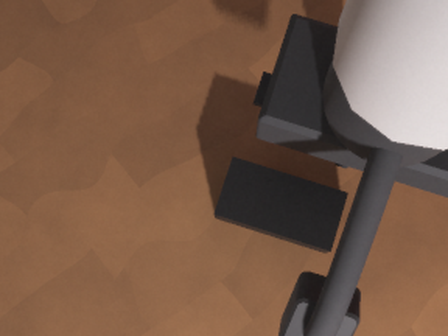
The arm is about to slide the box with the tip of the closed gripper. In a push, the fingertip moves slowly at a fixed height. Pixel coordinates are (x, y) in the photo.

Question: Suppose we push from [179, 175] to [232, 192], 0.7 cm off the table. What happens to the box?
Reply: It slides along with almost no turn.
